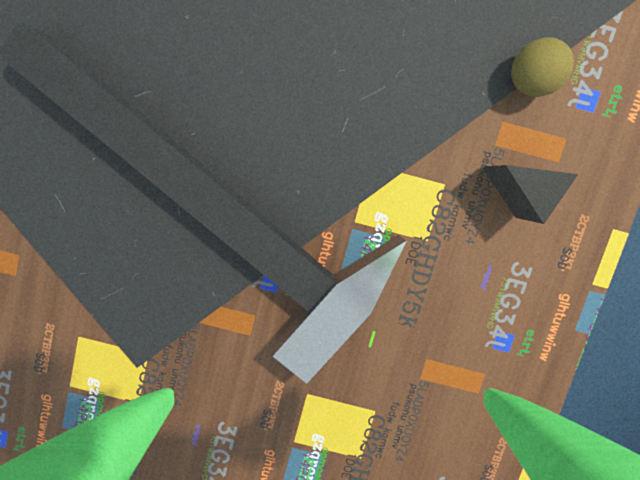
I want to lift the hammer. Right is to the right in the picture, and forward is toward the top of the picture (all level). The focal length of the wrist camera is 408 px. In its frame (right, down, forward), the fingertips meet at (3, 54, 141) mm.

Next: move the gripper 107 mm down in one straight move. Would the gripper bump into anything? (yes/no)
no

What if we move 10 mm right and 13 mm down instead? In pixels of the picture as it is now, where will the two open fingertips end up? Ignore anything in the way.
(212, 378) and (497, 378)

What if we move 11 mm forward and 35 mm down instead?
(202, 328) and (453, 327)

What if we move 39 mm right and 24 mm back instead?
(286, 459) and (591, 461)
